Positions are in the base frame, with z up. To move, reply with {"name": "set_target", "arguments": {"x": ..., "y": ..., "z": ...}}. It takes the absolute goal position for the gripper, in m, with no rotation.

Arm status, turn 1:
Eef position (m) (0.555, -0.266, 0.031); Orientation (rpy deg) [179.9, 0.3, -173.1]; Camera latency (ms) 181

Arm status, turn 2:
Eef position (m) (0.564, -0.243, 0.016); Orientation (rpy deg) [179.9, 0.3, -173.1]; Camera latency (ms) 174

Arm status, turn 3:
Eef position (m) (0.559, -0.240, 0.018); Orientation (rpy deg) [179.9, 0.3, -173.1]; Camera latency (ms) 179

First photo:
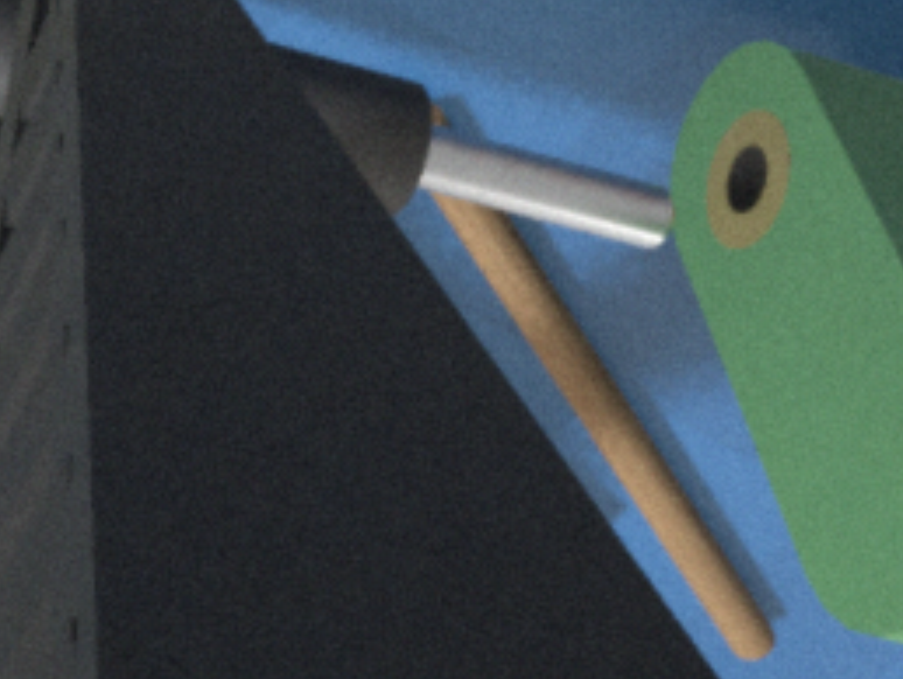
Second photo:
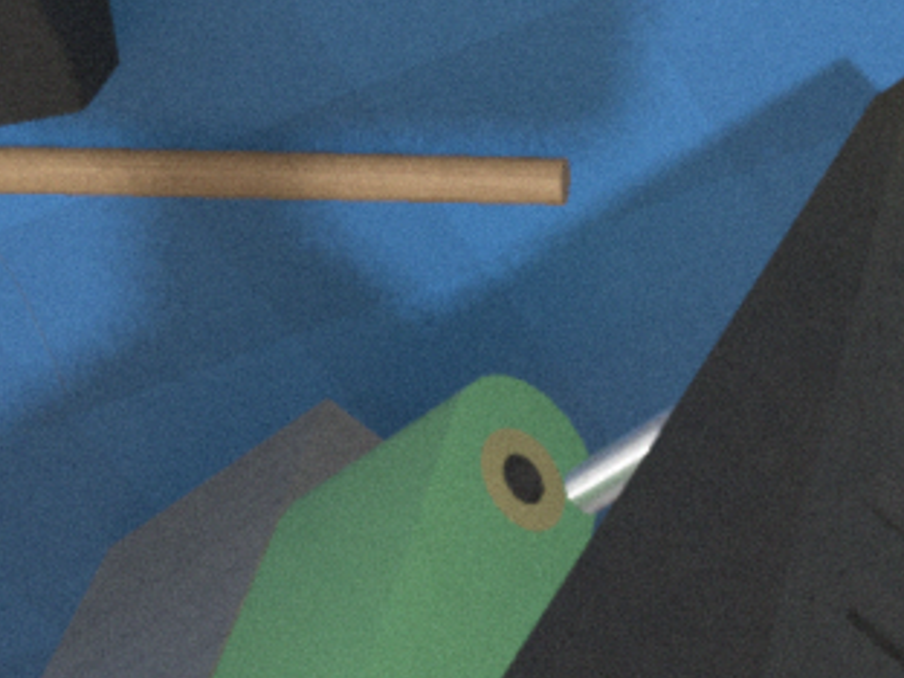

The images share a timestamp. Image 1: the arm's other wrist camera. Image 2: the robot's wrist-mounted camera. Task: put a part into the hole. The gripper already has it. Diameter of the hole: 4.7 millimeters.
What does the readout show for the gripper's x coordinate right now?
0.559
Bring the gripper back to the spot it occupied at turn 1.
{"name": "set_target", "arguments": {"x": 0.555, "y": -0.266, "z": 0.031}}
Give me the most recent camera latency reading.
179 ms
